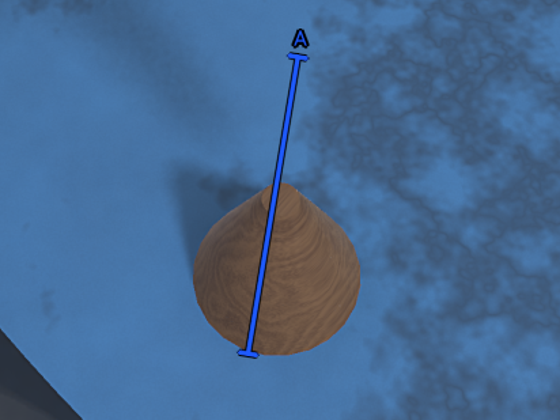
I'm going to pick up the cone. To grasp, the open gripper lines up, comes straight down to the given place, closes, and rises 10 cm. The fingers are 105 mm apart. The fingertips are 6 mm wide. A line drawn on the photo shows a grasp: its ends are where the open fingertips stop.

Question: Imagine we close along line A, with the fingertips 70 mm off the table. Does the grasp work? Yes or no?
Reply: No
